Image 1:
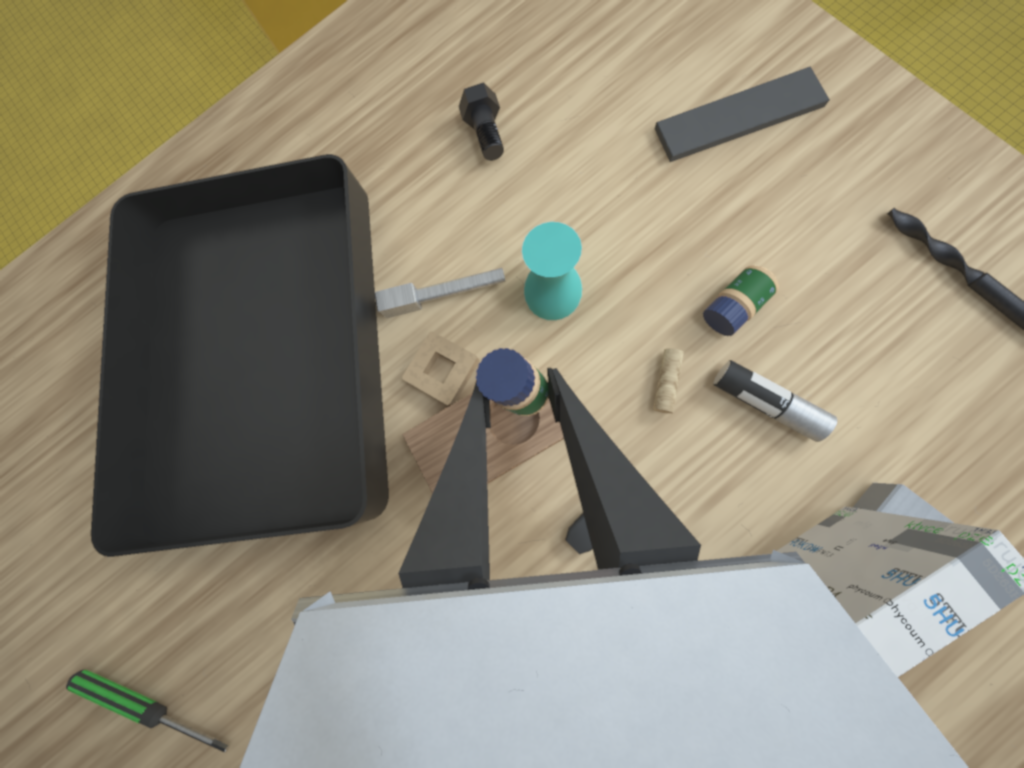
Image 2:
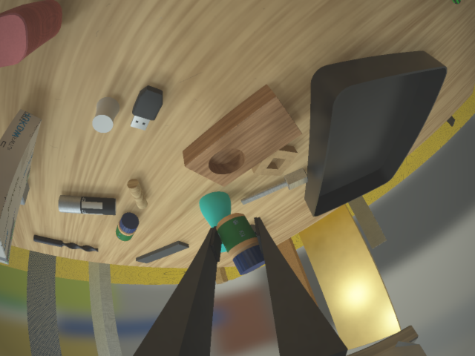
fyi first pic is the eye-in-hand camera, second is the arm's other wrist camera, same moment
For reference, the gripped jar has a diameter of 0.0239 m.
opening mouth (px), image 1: [513, 417]
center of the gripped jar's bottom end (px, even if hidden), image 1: [526, 392]
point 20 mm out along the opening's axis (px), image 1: [509, 414]
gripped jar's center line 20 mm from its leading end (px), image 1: [515, 384]
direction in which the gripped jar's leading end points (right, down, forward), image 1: [0.29, 0.21, 0.93]
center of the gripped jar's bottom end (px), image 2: [229, 220]
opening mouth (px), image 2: [227, 162]
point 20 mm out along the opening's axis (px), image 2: [233, 180]
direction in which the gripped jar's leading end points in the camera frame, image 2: [-0.45, -0.73, 0.51]
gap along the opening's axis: 48.6 mm
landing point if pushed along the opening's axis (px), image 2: [215, 171]
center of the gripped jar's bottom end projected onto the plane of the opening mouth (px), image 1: [532, 405]

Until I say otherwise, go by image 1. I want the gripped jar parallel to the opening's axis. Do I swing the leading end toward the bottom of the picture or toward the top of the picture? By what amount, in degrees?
2.1° up

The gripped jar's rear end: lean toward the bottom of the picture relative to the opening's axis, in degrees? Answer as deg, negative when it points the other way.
-2.1

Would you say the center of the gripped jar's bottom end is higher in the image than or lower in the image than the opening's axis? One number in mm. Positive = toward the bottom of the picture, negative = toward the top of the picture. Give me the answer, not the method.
-7.4

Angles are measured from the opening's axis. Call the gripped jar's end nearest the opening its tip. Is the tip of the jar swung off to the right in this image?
Yes.

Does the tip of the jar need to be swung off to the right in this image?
No.

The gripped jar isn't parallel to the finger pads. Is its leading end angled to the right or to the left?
right
